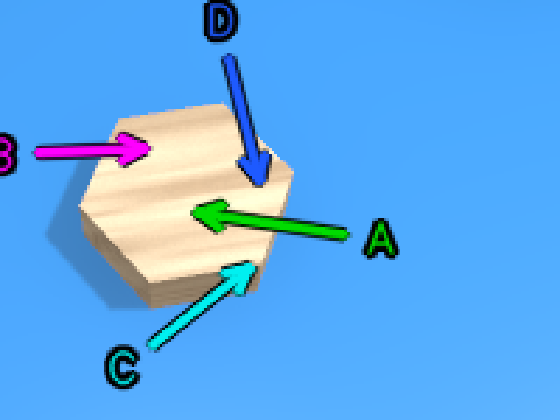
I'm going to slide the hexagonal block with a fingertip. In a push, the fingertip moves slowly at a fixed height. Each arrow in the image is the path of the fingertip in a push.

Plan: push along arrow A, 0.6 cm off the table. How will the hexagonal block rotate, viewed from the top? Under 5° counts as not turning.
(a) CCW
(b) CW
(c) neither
c

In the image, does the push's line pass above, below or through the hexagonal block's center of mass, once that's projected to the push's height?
Through it

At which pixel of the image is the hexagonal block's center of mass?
(187, 204)

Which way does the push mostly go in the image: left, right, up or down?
left

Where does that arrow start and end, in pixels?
From (343, 234) to (198, 213)
